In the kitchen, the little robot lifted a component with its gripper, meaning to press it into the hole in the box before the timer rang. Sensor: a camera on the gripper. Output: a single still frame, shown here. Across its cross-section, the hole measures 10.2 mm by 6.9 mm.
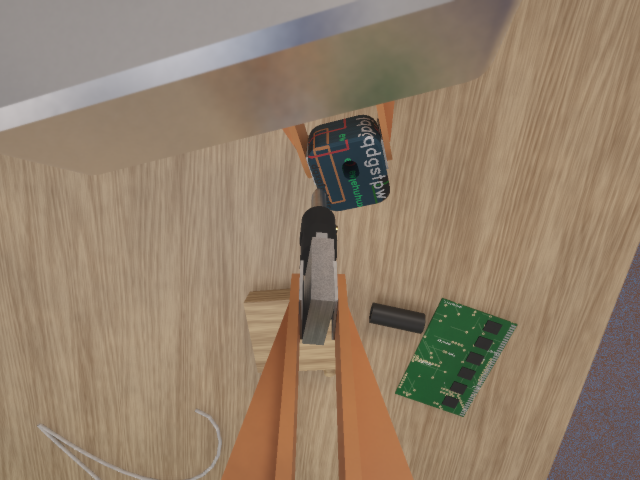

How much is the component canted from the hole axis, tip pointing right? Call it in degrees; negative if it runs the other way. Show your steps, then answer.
Tip at [318, 193]
50 mm back along its center line: [317, 292]
If it were straight, that would be at [317, 292]
The difference has a component of 0.0 px right
At about 3.13 px/mm, that's 0.0 / 3.13 = 0.0 mm
Its tail end leans asin(0.0 / 50) = 0° that way
Answer: 0

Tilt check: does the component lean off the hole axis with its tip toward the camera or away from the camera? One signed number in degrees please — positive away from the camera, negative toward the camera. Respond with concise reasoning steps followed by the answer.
If it were straight, the component would be seen about 39° from end-on
It's seen about 39° from end-on
Its tail end leans 39 - 39 = 0°
Answer: 0

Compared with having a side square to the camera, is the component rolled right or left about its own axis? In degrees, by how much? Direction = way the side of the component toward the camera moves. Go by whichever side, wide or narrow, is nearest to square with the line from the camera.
8° right

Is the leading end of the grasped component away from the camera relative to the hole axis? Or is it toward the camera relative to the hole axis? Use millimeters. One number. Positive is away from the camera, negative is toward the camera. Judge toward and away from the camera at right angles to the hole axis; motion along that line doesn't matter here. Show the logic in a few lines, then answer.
Tip at [318, 193], hole at [350, 170]
Gap along the axis ≈ 18.9 mm
Pushed straight in, it lands at [318, 166]
Its miss has a component of 5.5 px toward the camera
Scale that way ≈ 1.9 px/mm
Offset = 5.5 / 1.9 = 2.9 mm
Answer: -2.9

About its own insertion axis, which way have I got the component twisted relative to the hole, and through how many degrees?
Clockwise, through 24 degrees.

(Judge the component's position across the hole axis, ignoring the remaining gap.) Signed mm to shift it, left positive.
-13.8 mm

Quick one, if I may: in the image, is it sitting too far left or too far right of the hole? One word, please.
left

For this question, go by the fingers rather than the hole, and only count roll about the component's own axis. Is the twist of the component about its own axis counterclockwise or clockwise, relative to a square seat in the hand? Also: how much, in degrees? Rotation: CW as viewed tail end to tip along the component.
7° clockwise
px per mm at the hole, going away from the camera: 1.9
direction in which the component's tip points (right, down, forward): [0.00, -0.71, 0.71]
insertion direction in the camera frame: [0.00, -0.71, 0.71]
